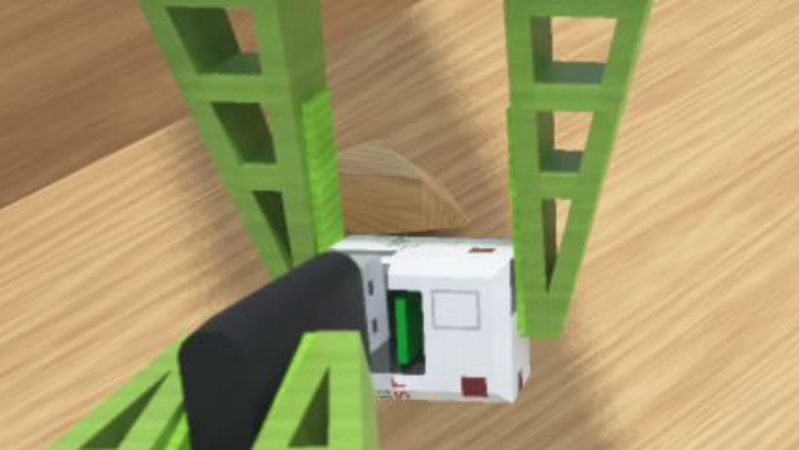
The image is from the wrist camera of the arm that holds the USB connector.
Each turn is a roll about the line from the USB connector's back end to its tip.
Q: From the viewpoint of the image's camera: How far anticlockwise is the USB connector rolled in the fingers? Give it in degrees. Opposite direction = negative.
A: 0
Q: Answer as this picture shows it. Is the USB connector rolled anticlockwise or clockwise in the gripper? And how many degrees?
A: 0°
